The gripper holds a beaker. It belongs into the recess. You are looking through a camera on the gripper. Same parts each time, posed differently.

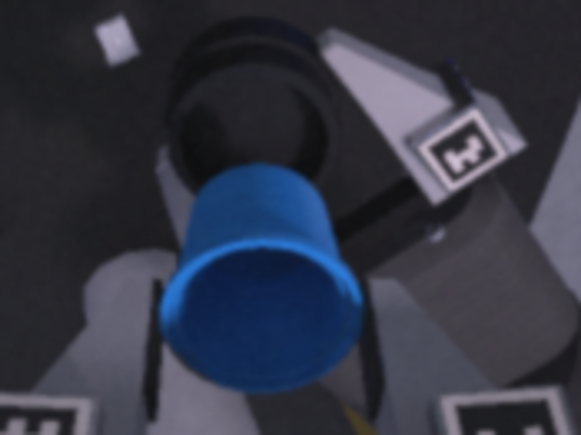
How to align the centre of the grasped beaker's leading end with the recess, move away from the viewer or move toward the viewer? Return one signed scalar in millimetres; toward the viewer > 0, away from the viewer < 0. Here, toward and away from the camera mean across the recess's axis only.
0

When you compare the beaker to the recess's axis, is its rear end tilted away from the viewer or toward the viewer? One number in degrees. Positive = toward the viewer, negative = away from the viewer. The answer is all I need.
0.0
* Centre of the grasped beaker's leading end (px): [257, 224]
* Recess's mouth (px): [254, 145]

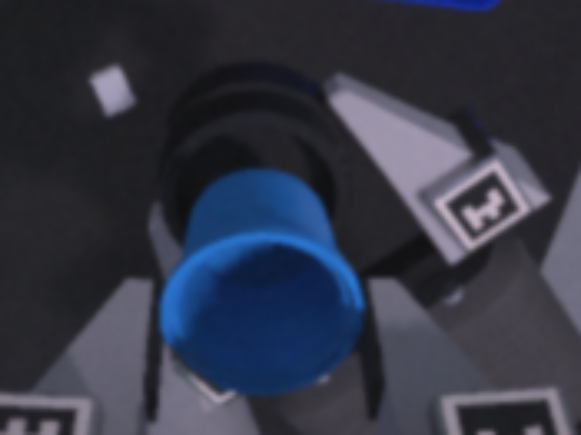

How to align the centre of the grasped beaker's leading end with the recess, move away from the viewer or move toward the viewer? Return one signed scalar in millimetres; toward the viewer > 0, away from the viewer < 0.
0

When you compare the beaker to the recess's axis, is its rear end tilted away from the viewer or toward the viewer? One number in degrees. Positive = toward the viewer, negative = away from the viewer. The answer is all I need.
0.0
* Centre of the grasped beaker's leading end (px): [258, 230]
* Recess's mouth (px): [255, 201]

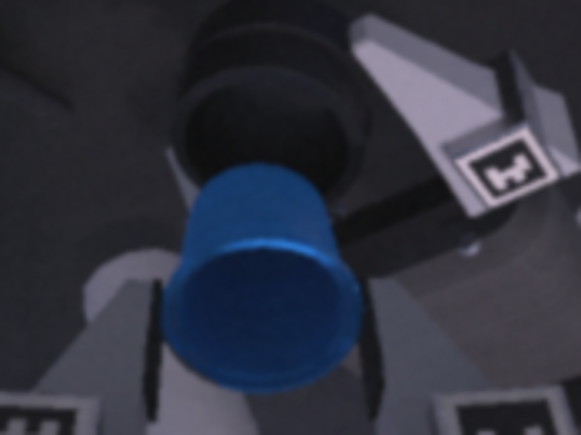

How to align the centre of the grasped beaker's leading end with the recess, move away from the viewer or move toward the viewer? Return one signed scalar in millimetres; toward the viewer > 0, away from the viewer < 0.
5

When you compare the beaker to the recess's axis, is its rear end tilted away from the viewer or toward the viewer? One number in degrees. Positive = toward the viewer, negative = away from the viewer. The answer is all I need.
13.0
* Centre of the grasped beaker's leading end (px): [257, 224]
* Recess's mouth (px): [265, 149]

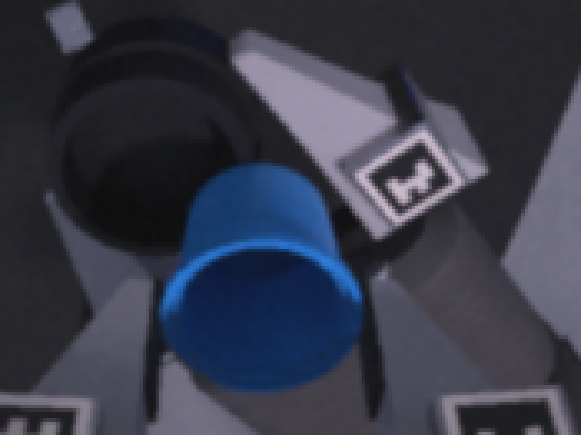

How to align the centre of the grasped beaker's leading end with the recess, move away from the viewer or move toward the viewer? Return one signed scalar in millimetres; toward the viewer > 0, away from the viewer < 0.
8

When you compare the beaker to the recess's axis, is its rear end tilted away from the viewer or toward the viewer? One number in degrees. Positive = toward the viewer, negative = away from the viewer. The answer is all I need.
1.4
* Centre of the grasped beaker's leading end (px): [258, 224]
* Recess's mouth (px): [149, 174]

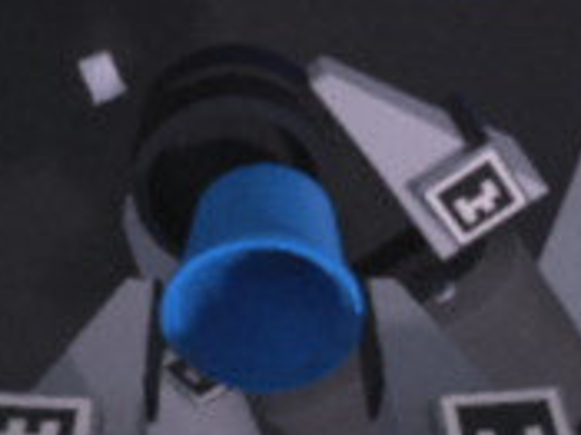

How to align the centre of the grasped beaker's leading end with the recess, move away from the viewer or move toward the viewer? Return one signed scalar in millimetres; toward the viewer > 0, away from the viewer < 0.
4

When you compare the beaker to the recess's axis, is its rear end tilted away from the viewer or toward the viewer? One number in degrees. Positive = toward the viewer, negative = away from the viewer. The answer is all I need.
-3.0
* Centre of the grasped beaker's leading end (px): [264, 224]
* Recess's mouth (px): [233, 192]

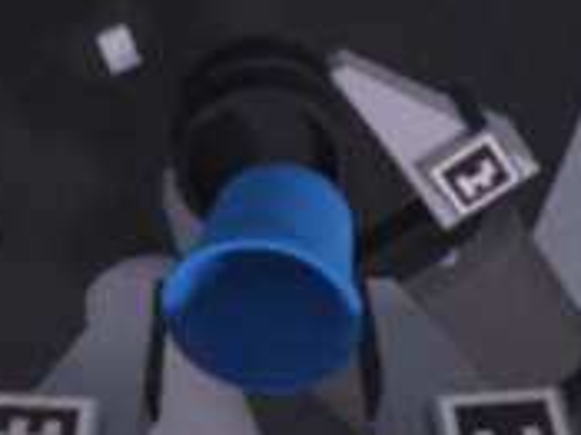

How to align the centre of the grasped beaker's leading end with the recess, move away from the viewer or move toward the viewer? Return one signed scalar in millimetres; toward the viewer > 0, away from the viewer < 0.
-2

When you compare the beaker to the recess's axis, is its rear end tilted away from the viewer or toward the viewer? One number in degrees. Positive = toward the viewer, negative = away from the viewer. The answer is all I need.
-0.2
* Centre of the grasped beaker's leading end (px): [282, 224]
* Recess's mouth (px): [263, 171]

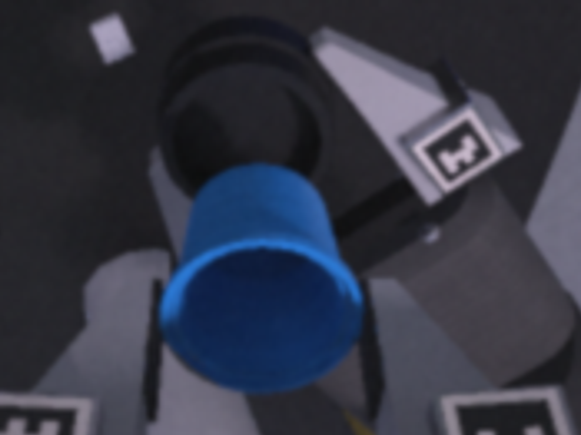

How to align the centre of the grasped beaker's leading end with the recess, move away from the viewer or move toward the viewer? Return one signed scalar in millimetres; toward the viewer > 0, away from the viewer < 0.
0

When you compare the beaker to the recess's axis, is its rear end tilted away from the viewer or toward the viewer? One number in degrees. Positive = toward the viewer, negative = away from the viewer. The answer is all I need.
0.2
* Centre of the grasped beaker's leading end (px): [257, 224]
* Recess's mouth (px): [247, 145]

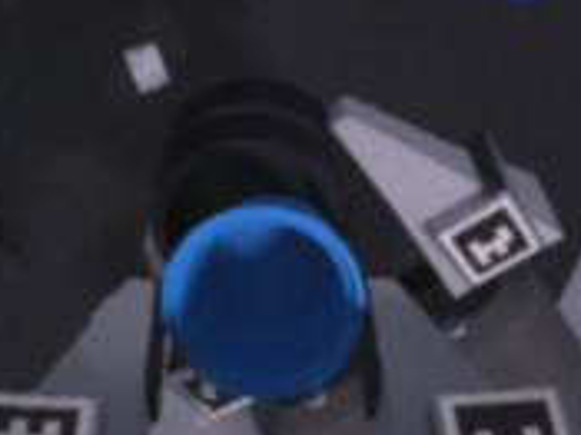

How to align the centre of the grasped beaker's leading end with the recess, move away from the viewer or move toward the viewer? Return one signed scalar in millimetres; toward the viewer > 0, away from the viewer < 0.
3

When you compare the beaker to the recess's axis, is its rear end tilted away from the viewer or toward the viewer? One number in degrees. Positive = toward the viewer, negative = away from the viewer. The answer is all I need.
20.8
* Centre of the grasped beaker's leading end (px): [272, 261]
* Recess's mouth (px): [248, 229]
